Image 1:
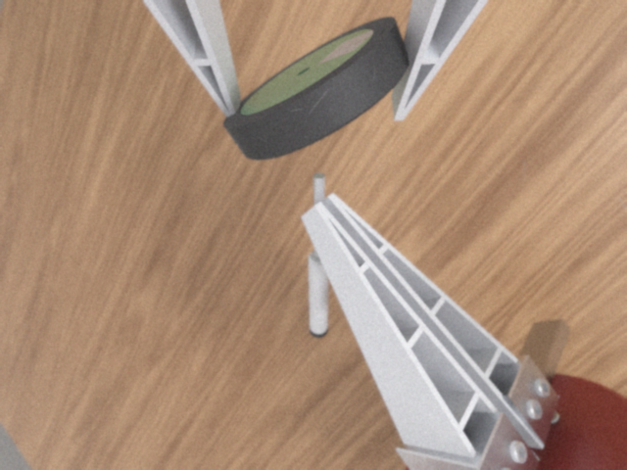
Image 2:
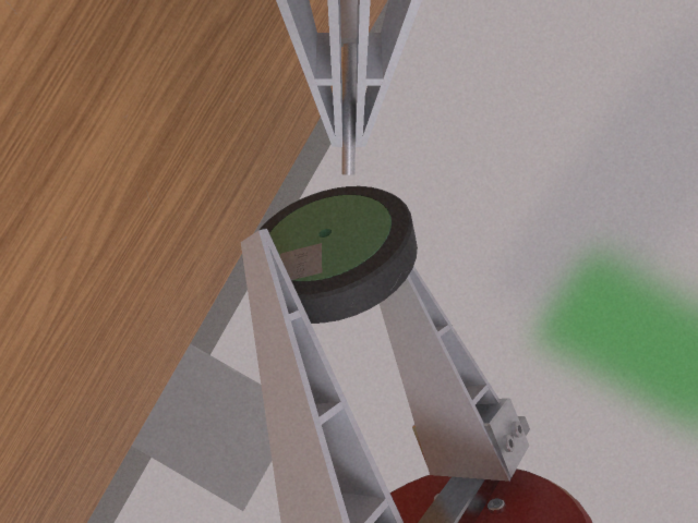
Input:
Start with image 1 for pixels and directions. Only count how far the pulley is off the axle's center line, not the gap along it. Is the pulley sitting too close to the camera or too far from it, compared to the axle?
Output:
Too far
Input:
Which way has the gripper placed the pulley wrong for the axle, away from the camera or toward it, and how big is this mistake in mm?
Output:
Away from the camera, 8 mm.
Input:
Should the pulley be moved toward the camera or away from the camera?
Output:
toward the camera
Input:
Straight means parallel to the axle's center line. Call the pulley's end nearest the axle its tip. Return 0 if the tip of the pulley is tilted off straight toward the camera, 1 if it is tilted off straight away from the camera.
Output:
0
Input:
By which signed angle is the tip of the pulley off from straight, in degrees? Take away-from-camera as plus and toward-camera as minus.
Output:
-3°
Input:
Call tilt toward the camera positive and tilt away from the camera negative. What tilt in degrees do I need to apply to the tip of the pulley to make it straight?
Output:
-3°
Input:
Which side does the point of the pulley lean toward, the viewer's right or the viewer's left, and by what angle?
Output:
The viewer's right, 29°
